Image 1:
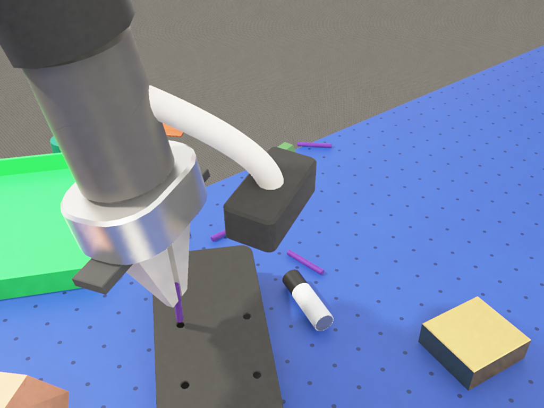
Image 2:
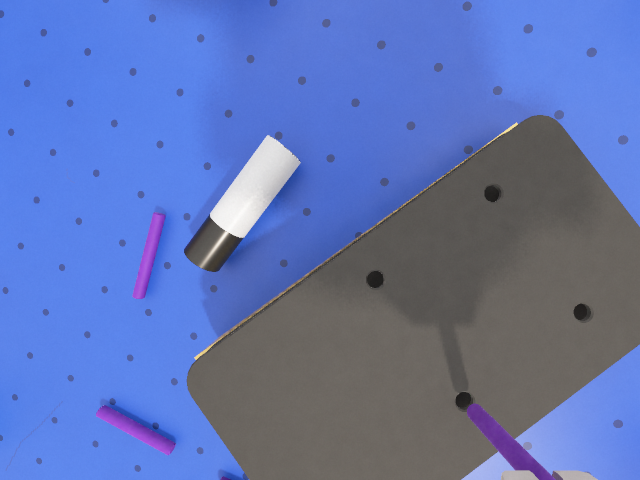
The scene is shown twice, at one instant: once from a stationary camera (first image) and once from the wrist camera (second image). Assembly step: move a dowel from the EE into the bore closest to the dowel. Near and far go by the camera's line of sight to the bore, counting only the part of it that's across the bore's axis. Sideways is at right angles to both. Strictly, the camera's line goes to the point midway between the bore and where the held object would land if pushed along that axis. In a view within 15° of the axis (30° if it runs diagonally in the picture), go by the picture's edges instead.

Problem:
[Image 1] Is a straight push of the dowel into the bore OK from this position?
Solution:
Yes. It's lined up and straight, so slide it straight in.
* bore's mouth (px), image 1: (180, 324)
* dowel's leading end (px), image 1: (180, 319)
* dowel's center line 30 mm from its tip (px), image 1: (175, 289)
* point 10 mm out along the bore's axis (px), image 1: (179, 315)
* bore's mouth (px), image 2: (465, 401)
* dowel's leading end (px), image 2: (474, 411)
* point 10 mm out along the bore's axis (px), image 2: (485, 423)
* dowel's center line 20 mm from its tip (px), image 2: (531, 471)
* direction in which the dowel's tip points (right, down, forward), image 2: [0.00, 0.03, 1.00]
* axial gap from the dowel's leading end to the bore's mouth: 0.5 cm
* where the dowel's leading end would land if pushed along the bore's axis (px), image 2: (464, 401)
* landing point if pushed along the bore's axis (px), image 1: (180, 324)
